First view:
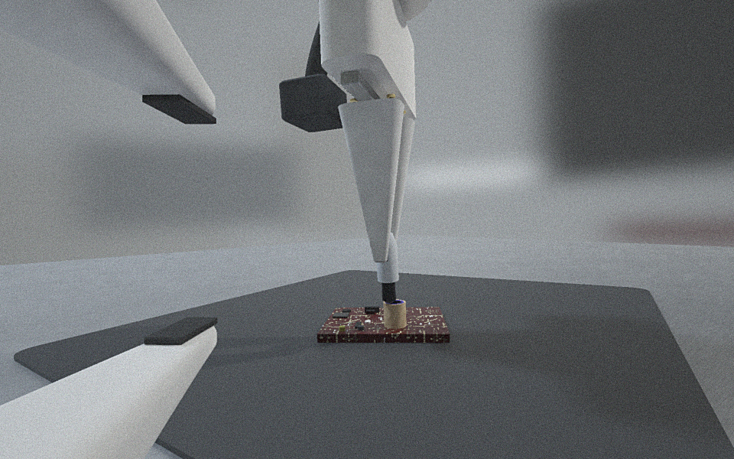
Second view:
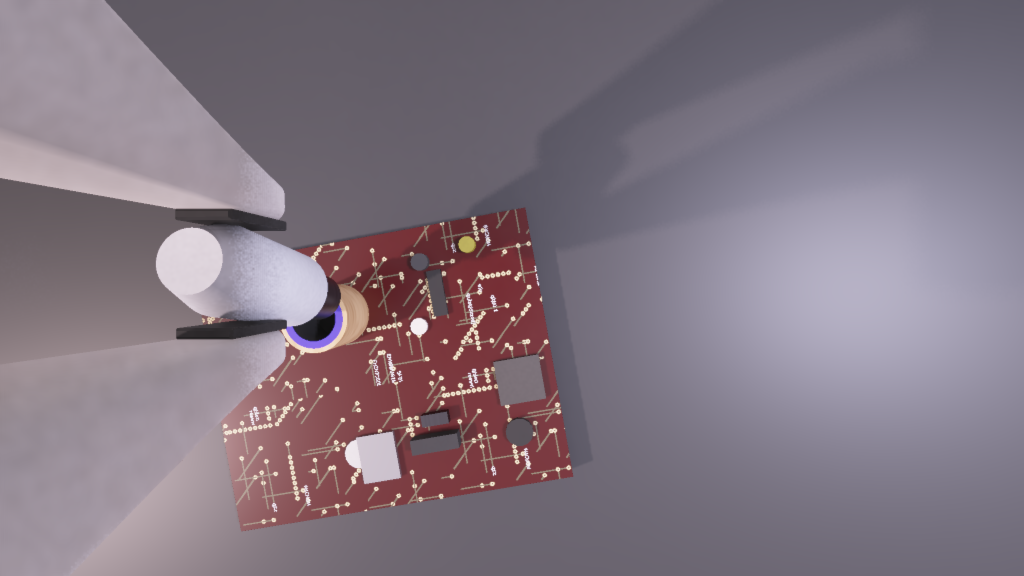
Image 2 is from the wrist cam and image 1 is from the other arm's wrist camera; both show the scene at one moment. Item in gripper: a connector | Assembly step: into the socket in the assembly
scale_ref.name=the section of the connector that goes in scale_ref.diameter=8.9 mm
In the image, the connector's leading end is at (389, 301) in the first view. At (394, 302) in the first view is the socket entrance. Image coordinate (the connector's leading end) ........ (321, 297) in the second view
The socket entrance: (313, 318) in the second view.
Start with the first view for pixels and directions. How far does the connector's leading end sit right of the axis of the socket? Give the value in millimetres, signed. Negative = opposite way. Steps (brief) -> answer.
Tip at (389, 301), socket at (394, 302)
Gap along the axis ≈ 1.5 mm
Pushed straight in, it lands at (389, 303)
Its miss has a component of 5.1 px left
Scale that way ≈ 1.59 px/mm
Offset = 5.1 / 1.59 = 3.2 mm
Final answer: -3.2

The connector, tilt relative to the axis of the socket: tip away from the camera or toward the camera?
away

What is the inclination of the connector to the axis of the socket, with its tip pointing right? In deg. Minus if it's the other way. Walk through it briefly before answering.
Tip at (389, 301)
20 mm back along its center line: (387, 270)
If it were straight, that would be at (388, 269)
The difference has a component of 0.8 px left
At about 1.62 px/mm, that's 0.8 / 1.62 = 0.5 mm
Its back end leans asin(0.5 / 20) = 1° that way, so its tip points right
Final answer: 1

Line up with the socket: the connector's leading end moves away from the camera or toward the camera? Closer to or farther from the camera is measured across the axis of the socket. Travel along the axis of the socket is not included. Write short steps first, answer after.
The first view: tip at (389, 301), socket at (394, 302)
The second view: tip at (321, 297), socket at (313, 318)
Let g be the gap along the axis, d the offset away from the first view's camera, and s the offset to the right in the first view
s ≈ -3.2 mm
In the first view it looks 0.6 mm out along the axis: 0.97 g + 0.23 d = 0.6
In the second view it looks -3.9 mm across the axis (down is positive): 1.0 d + 0.05 s = -3.9
Solving: g = 1.5 mm, d = -3.7 mm
Final answer: away
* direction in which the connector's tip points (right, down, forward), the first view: [0.07, 0.98, 0.17]
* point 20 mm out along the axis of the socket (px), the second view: (266, 327)
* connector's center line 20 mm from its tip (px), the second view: (275, 285)
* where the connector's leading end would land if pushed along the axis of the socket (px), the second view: (324, 297)

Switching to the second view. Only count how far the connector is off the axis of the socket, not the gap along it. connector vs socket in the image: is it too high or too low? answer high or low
high

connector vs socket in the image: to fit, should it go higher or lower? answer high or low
low
